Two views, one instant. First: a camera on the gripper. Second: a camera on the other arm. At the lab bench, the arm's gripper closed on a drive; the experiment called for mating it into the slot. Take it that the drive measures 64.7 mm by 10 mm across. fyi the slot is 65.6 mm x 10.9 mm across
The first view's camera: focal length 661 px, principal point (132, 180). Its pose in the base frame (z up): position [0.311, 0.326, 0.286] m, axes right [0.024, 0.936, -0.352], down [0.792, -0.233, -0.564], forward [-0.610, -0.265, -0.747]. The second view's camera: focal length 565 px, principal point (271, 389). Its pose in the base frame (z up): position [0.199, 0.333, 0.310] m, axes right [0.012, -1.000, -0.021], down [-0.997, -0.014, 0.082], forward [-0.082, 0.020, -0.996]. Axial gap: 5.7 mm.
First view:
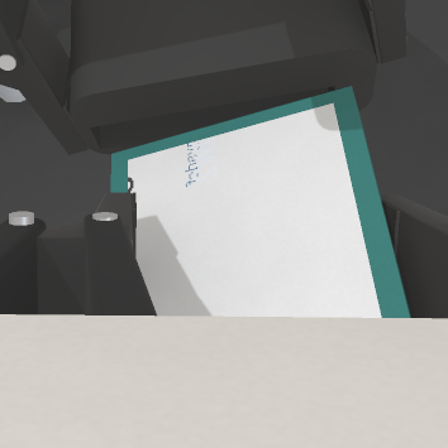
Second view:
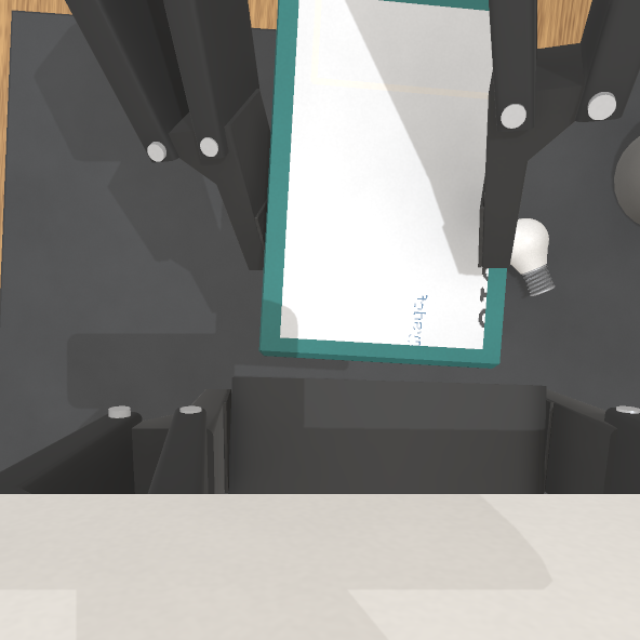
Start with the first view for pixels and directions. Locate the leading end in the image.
(229, 129)

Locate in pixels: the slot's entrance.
(211, 119)

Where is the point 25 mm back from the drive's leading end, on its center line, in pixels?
(237, 208)

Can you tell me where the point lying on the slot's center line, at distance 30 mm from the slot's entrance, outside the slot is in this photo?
(223, 215)

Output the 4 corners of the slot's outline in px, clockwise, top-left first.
(90, 127), (335, 86), (333, 111), (100, 149)

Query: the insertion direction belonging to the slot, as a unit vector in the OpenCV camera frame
[-0.04, -0.85, 0.53]

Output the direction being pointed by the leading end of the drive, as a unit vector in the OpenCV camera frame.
[0.01, -0.82, 0.57]

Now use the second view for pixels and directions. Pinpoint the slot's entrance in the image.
(392, 383)

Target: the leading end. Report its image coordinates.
(376, 362)

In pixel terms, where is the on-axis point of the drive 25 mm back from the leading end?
(382, 270)

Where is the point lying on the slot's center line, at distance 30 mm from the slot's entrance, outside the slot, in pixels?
(395, 275)

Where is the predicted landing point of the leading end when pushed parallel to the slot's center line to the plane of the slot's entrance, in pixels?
(376, 382)

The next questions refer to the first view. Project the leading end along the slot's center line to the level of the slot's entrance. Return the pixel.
(227, 112)

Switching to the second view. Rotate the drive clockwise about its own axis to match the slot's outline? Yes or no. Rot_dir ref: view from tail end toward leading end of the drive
Yes

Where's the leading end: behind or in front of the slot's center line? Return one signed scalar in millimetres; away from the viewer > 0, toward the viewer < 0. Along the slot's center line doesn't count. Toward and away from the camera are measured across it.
-2.1

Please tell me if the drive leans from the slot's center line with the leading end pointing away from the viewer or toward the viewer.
Away

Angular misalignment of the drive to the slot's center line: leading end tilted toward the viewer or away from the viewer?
Away

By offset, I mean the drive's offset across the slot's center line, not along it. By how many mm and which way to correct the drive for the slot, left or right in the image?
4.4 mm right

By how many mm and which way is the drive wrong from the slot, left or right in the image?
4.4 mm left

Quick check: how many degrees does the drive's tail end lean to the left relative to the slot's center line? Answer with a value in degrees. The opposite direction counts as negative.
-2

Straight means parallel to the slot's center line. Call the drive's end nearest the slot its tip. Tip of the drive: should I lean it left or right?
Right.

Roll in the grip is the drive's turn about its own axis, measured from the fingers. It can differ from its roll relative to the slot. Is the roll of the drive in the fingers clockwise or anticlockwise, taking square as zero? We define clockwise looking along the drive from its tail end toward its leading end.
Anticlockwise

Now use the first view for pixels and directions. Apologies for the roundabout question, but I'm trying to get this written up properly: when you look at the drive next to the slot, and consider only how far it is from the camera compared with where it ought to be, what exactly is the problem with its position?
It's too close to the camera

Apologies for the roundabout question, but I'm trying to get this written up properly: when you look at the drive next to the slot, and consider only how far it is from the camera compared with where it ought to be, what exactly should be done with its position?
Move it farther from the camera
